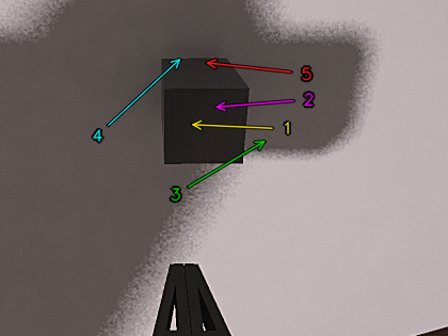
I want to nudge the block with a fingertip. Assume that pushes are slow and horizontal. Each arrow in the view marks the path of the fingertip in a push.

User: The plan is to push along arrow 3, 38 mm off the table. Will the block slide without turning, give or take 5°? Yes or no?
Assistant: No
